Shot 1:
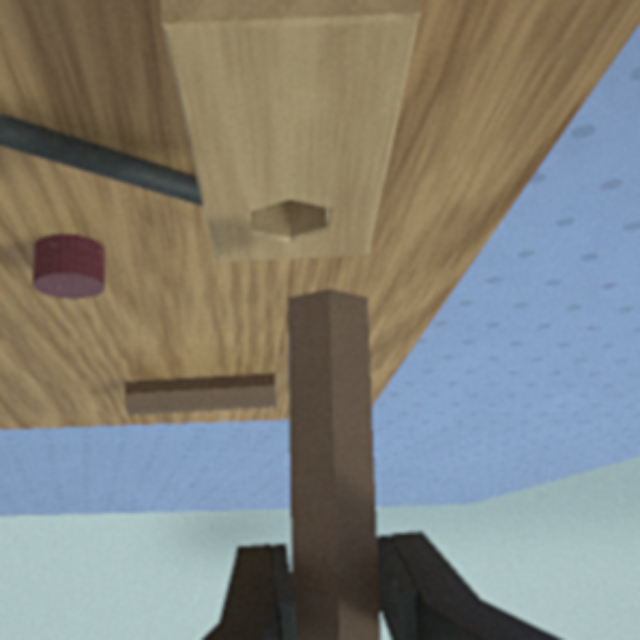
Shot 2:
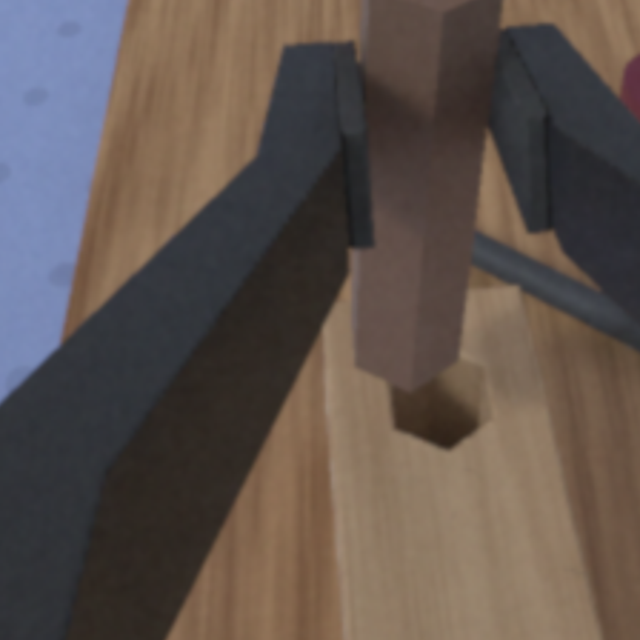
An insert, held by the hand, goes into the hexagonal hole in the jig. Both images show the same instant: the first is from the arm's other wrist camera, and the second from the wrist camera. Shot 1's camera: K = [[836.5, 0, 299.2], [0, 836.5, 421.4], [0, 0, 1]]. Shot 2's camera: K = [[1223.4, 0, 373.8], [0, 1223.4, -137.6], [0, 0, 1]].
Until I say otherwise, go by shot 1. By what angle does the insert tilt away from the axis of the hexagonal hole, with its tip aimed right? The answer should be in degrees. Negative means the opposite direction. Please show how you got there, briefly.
Tip at (326, 305)
50 mm back along its center line: (334, 606)
If it were straight, that would be at (345, 606)
The difference has a component of 10.3 px left
At about 6.36 px/mm, that's 10.3 / 6.36 = 1.6 mm
Its tail end leans asin(1.6 / 50) = 2° that way, so its tip points right
=> 2

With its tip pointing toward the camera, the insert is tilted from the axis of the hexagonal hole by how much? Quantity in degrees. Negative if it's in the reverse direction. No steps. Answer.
-1

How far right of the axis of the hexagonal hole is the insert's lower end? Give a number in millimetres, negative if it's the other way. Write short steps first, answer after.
Tip at (326, 305), hexagonal hole at (289, 221)
Gap along the axis ≈ 16.5 mm
Pushed straight in, it lands at (320, 216)
Its miss has a component of 31.2 px right
Scale that way ≈ 5.71 px/mm
Offset = 31.2 / 5.71 = 5.5 mm
=> 5.5

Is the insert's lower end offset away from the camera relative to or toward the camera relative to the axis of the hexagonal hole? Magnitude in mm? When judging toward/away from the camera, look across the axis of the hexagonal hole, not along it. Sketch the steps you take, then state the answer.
Shot 1: tip at (326, 305), hexagonal hole at (289, 221)
Shot 2: tip at (404, 337), hexagonal hole at (440, 394)
Let g be the gap along the axis, d the offset away from shot 1's camera, and s the offset to the right in shot 1
s ≈ 5.5 mm
In shot 1 it looks 14.3 mm out along the axis: 0.9 g + 0.43 d - 0.01 s = 14.3
In shot 2 it looks 6.5 mm out along the axis: 0.53 g + 0.83 d - 0.19 s = 6.5
Solving: g = 16.7 mm, d = -1.6 mm
=> Toward, 1.6 mm
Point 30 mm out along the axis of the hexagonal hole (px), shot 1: (298, 386)
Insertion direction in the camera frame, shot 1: [-0.05, -0.98, 0.21]
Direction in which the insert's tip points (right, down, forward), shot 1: [-0.02, -0.97, 0.23]
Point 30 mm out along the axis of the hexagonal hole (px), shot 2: (446, 257)
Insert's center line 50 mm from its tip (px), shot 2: (425, 61)
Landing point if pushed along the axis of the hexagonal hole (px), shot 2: (402, 409)

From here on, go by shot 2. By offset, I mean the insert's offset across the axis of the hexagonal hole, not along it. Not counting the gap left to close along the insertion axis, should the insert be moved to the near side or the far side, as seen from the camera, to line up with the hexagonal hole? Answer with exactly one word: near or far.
far

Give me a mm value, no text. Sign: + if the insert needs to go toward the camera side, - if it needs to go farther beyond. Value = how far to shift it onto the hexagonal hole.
-2.4
